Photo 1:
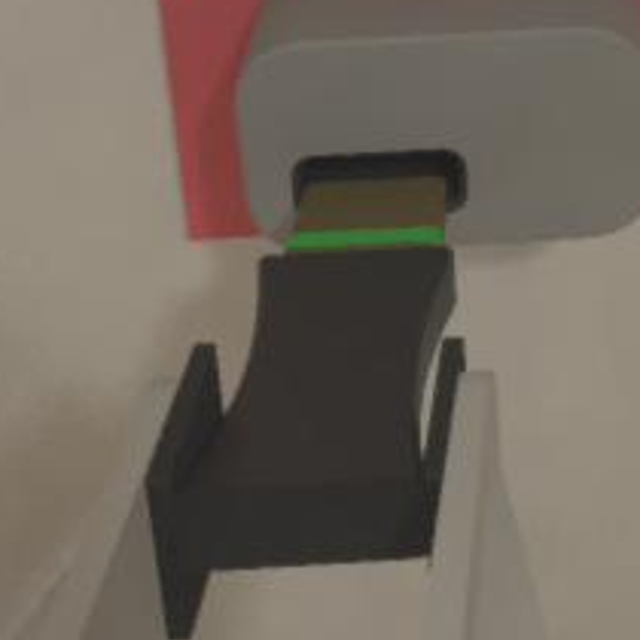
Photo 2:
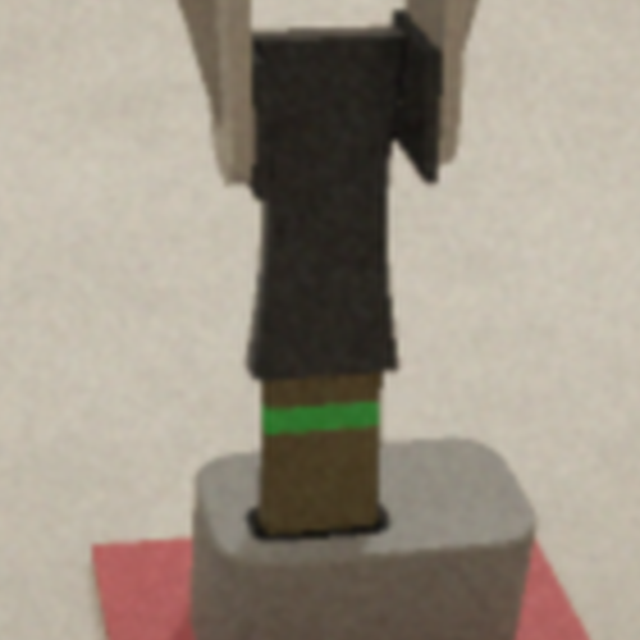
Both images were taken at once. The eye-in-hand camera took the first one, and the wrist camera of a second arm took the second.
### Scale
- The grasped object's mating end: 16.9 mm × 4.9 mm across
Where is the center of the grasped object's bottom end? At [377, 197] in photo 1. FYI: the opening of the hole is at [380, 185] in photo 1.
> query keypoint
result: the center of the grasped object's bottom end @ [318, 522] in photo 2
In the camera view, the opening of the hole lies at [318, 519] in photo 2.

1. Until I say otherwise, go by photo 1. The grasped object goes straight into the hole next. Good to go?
No. Tilt the grasped object's rear end 2° to the right and 9° away from the viewer, pivoting on its tip. Shift the grasped object 1.4 mm toward the viewer. Then guide it straight in.
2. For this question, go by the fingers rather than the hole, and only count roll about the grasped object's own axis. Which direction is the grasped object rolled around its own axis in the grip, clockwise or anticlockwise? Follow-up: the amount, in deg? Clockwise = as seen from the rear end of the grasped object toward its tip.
1° anticlockwise
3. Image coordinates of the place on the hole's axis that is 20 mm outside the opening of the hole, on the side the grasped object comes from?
[368, 280]
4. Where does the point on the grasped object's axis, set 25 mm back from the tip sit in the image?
[357, 285]
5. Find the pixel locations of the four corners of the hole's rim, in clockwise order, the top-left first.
[297, 163], [458, 154], [461, 206], [302, 215]
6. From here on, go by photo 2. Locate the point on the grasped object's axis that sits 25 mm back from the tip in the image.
[322, 361]
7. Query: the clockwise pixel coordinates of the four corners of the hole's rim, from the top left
[248, 510], [375, 500], [388, 529], [258, 539]
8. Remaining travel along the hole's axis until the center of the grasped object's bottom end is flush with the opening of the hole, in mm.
0.6 mm
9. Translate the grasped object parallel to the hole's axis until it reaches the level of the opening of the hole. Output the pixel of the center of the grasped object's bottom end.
[317, 525]
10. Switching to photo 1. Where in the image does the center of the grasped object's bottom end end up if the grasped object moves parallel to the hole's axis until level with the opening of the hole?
[377, 195]
